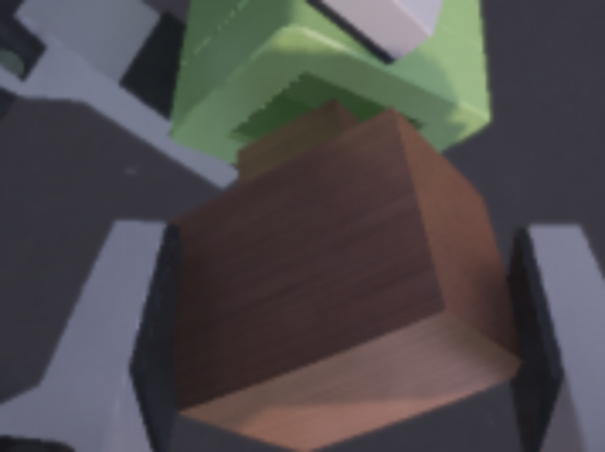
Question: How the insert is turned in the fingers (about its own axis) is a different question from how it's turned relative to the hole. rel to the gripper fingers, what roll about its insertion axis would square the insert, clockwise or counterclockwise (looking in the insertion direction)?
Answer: clockwise

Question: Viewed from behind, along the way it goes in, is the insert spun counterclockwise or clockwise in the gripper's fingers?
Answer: counterclockwise

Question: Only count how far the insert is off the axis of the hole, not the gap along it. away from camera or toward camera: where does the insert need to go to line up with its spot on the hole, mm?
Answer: toward camera, 1 mm

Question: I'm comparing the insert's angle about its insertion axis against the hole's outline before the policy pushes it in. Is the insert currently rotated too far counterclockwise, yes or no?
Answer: No.

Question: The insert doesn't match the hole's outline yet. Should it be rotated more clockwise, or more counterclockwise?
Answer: It should be rotated more counterclockwise.

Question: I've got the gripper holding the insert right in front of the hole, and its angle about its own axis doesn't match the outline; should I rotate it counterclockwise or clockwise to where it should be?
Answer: Rotate it 22° counterclockwise.

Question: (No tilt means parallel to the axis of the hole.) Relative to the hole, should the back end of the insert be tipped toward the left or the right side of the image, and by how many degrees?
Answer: Toward the left side, 10 degrees

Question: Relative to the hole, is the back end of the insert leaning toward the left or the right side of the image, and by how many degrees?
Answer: Toward the right side, 10 degrees

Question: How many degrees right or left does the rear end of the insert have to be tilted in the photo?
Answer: 10° left.

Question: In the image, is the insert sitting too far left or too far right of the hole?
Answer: Left

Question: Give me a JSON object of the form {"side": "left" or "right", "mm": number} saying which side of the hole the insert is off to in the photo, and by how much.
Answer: {"side": "left", "mm": 1}

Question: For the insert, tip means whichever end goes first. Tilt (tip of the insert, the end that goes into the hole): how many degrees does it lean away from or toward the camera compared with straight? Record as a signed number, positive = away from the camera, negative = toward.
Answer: 8°

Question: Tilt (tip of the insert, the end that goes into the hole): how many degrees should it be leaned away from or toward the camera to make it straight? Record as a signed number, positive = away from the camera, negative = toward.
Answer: -8°
